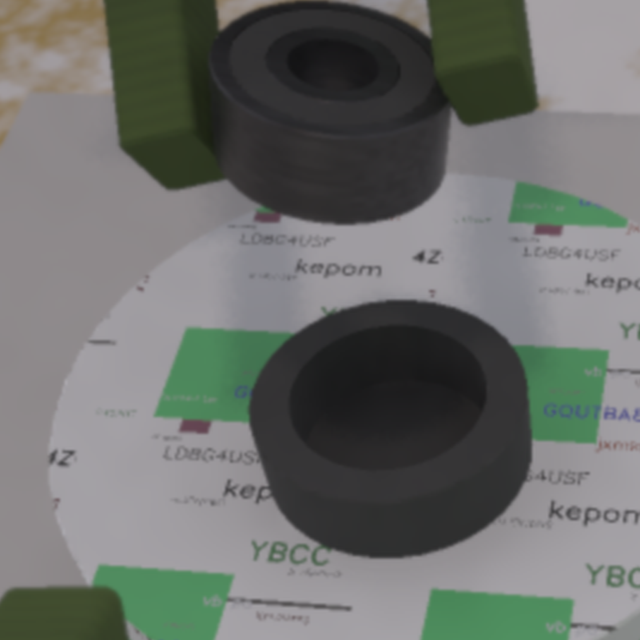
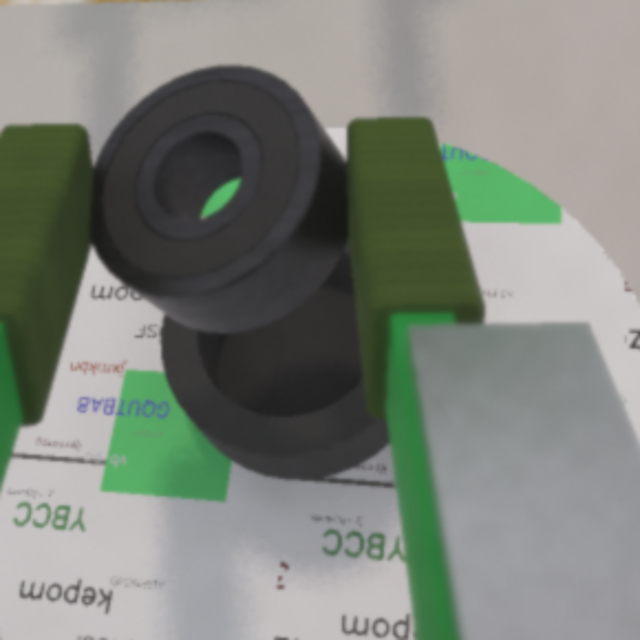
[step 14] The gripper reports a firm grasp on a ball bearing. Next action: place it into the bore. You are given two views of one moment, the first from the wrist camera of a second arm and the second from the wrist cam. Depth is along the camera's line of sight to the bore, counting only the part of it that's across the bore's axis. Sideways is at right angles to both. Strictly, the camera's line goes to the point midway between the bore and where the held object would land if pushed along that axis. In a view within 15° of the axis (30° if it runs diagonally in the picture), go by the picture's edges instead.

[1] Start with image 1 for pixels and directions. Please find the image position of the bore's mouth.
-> (387, 395)
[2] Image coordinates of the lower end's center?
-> (331, 152)
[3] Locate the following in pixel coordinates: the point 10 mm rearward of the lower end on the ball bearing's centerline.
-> (333, 84)
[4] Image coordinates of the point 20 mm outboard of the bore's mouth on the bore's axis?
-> (368, 297)
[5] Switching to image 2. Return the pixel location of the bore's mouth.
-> (289, 324)
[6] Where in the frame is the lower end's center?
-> (240, 218)
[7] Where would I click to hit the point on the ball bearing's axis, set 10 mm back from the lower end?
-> (207, 184)
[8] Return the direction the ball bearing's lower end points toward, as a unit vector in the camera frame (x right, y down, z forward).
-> [0.36, 0.41, 0.84]
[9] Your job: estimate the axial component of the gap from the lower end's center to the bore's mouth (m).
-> 0.0425 m
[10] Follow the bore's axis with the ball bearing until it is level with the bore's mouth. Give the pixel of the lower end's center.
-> (299, 341)
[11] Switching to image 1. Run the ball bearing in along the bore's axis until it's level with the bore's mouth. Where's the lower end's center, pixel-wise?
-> (378, 380)
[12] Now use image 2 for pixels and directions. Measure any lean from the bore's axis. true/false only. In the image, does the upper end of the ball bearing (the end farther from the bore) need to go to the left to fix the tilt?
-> false
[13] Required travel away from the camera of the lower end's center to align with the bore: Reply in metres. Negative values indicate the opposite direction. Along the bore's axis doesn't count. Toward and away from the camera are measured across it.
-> 0.0037
